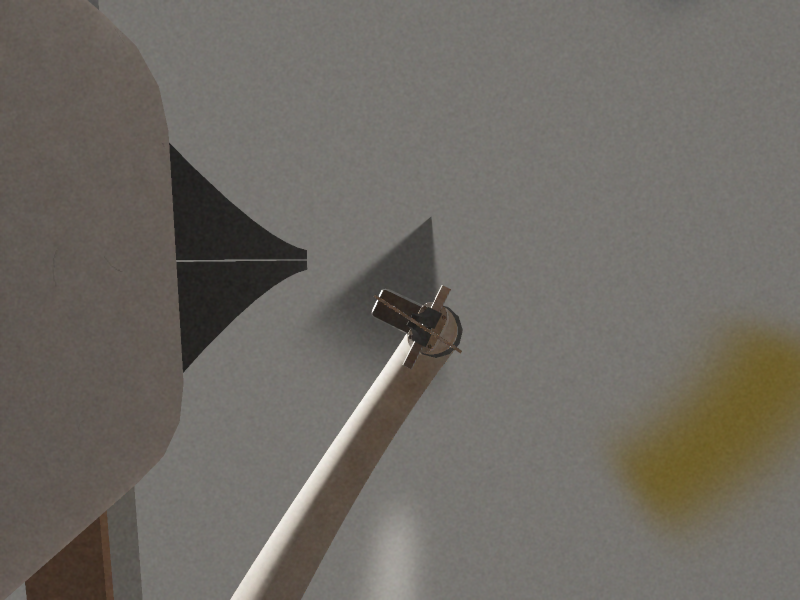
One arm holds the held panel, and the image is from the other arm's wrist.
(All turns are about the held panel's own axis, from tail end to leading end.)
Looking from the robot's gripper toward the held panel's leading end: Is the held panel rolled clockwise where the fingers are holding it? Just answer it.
no
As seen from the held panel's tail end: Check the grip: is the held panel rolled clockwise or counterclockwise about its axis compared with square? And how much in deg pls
counterclockwise, 7 deg
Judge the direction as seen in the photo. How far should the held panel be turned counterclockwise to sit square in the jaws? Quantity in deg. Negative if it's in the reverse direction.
7
